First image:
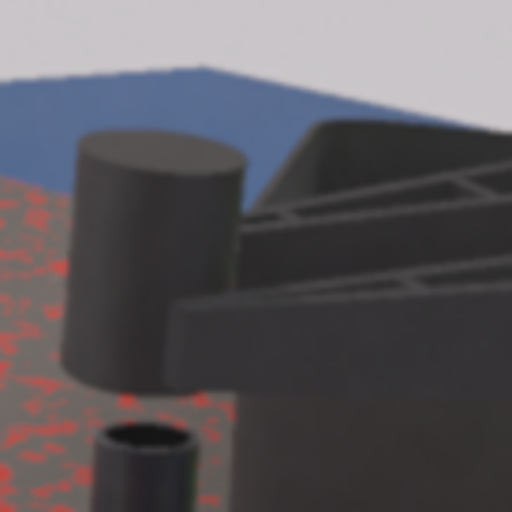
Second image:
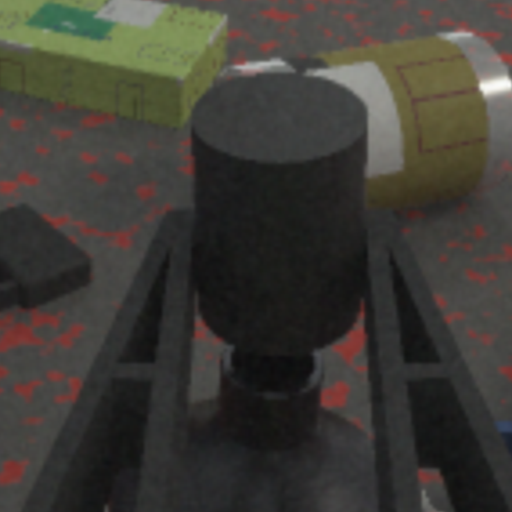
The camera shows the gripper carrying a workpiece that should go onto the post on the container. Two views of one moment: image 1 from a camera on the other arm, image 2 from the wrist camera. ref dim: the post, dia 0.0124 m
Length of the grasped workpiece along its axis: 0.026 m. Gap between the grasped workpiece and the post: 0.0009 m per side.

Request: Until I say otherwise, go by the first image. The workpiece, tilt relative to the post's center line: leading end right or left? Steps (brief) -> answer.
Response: Leading end at (142, 370)
20 mm back along its center line: (158, 201)
If it were straight, that would be at (151, 197)
The difference has a component of 7.2 px right
At about 9.04 px/mm, that's 7.2 / 9.04 = 0.8 mm
Its tail end leans asin(0.8 / 20) = 2° that way, so its leading end points left
Final answer: Left

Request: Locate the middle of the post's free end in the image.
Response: (147, 435)

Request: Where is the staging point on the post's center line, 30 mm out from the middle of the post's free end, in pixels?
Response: (161, 179)

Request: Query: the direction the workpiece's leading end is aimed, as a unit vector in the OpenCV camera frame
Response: [-0.12, 0.93, 0.35]

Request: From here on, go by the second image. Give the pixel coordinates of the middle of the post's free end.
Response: (273, 361)

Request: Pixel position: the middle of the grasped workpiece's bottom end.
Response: (279, 304)

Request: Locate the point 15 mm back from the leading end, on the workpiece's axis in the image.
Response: (279, 198)

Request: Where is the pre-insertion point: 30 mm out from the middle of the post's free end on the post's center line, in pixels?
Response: (293, 149)

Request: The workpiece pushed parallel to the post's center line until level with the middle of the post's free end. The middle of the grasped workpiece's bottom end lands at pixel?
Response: (274, 355)

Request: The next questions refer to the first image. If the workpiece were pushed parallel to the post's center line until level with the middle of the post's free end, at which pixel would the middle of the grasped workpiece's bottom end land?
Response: (138, 436)
